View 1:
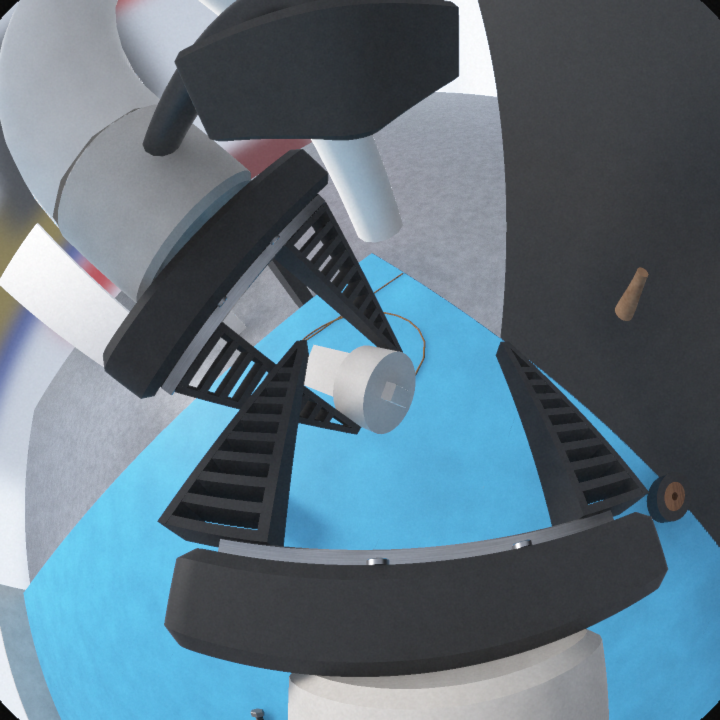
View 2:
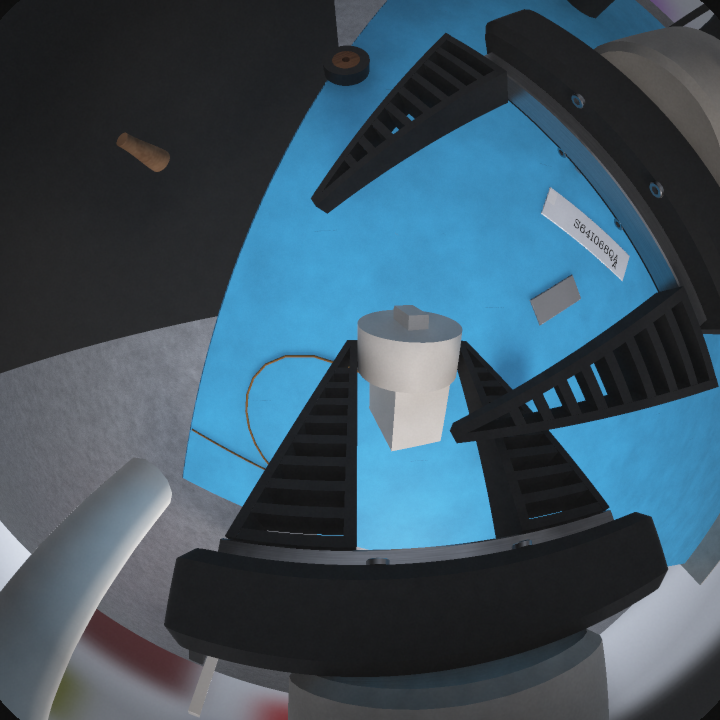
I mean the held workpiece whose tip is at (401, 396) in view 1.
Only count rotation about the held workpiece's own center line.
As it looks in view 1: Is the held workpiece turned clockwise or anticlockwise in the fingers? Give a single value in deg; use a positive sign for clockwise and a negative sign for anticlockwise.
-14
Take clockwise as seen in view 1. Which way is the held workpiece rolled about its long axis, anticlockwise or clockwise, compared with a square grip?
anticlockwise
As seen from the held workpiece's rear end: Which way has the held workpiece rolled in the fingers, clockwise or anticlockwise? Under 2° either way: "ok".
clockwise
